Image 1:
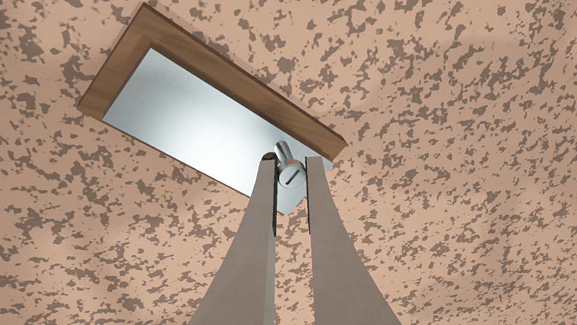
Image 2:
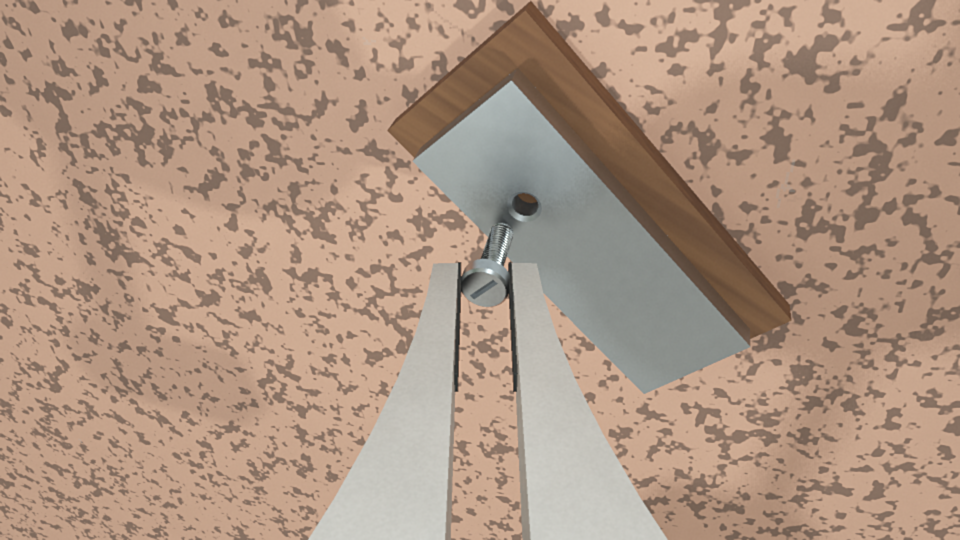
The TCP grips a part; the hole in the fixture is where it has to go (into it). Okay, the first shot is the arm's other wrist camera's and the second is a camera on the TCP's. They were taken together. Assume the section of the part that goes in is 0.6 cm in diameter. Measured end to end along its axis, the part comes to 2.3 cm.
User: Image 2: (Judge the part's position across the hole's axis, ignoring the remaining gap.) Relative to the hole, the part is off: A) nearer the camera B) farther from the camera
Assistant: B

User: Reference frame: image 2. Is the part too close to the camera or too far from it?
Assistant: Too far

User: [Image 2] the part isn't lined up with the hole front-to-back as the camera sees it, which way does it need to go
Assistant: forward, toward the camera

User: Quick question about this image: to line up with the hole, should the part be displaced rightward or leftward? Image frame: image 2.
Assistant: It should be displaced rightward.

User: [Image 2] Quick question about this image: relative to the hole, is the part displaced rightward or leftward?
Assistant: It's displaced leftward.

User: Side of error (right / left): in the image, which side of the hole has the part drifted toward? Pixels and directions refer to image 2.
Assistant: Left

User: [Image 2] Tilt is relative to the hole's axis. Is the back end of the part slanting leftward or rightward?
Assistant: It slants rightward.

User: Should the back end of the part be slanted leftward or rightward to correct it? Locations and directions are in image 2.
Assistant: It should be slanted leftward.
